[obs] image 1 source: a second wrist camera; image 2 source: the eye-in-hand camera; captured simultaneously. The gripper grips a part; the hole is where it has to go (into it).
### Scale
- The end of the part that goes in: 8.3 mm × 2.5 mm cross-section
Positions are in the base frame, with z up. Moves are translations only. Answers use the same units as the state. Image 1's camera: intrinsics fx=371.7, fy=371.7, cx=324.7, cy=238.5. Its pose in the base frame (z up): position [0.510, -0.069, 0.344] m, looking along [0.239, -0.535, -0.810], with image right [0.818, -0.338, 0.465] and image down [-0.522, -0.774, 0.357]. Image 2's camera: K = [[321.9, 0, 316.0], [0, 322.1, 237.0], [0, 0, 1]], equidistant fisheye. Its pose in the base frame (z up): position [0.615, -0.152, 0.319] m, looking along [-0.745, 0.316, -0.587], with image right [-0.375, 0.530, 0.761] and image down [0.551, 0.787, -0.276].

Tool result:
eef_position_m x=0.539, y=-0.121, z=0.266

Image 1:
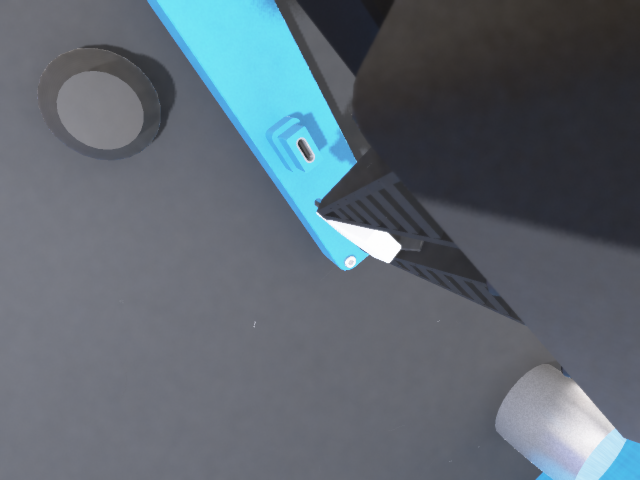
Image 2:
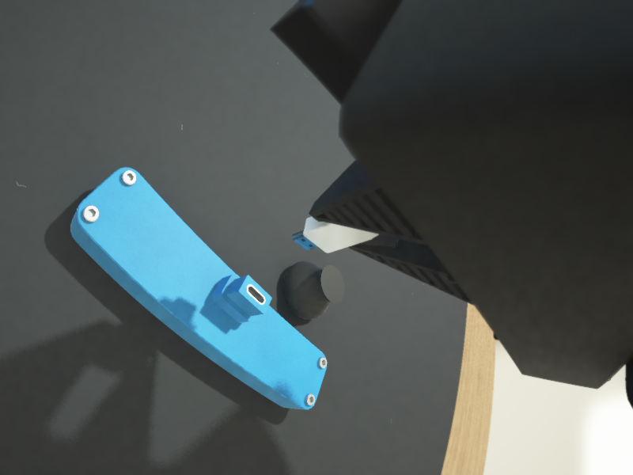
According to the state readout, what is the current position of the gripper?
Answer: x=0.539, y=-0.121, z=0.266
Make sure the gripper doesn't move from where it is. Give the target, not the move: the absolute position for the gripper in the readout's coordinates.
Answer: x=0.539, y=-0.121, z=0.266
